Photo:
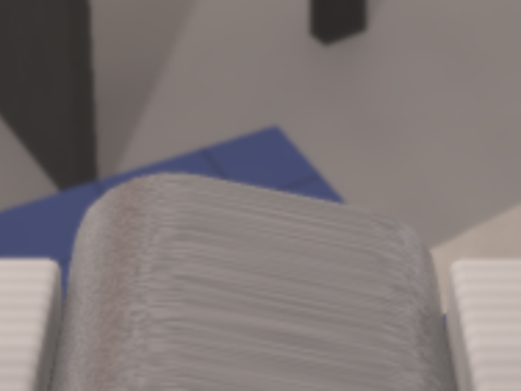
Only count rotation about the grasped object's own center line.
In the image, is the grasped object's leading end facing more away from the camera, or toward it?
away
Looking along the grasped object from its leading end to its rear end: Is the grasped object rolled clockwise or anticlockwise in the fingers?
anticlockwise
